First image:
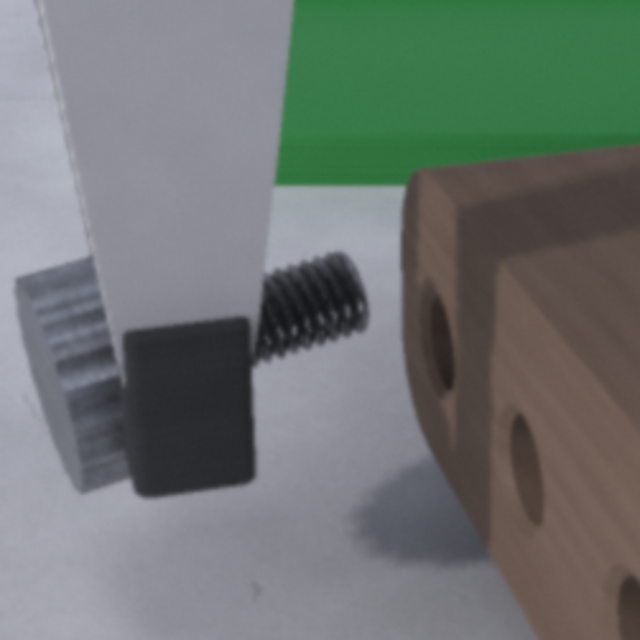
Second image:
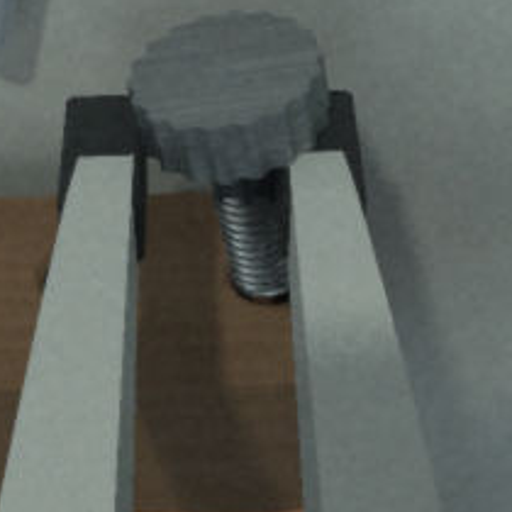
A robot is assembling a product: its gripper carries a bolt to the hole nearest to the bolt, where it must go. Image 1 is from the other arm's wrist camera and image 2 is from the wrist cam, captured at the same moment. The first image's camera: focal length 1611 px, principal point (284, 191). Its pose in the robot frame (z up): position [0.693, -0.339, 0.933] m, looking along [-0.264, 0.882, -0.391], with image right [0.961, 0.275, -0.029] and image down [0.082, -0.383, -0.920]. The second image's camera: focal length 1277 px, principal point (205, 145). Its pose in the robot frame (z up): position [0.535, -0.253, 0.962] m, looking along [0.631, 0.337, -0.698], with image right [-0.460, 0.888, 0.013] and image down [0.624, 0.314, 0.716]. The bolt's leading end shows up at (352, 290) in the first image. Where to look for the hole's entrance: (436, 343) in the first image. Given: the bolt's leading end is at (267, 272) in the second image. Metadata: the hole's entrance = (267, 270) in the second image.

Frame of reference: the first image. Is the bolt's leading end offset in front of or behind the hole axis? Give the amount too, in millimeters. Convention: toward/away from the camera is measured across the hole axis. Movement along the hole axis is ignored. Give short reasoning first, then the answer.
The first image: tip at (352, 290), hole at (436, 343)
The second image: tip at (267, 272), hole at (267, 270)
Let g be the gap along the axis, d the offset away from the first image's camera, and s the offset downward in the first image
s ≈ -7.2 mm
In the first image it looks 8.6 mm out along the axis: 0.96 g + 0.27 d + 0.01 s = 8.6
In the second image it looks 0.0 mm across the axis (right is positive): 0.84 d - 0.54 s = 0.0
Solving: g = 10.3 mm, d = -4.6 mm
So: 4.6 mm in front
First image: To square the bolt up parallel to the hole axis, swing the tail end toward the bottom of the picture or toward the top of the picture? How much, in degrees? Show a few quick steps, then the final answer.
Tip at (352, 290)
30 mm back along its center line: (98, 370)
If it were straight, that would be at (85, 324)
The difference has a component of 47.4 px toward the bottom of the picture
At about 9.27 px/mm, that's 47.4 / 9.27 = 5.1 mm
Its tail end leans asin(5.1 / 30) = 10° that way, so its tip points toward the top of the picture
So: 10 degrees up
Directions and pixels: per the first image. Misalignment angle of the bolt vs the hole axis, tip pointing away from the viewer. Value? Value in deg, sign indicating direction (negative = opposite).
5
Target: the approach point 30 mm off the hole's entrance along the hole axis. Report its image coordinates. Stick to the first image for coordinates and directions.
(181, 377)
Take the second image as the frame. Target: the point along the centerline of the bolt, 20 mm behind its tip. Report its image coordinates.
(244, 164)
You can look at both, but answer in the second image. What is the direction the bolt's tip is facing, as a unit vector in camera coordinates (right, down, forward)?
[0.18, 0.76, 0.63]
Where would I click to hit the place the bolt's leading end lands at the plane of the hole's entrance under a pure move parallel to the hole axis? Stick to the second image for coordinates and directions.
(266, 317)
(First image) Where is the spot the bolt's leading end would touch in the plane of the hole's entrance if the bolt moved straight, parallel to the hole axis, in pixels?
(438, 279)
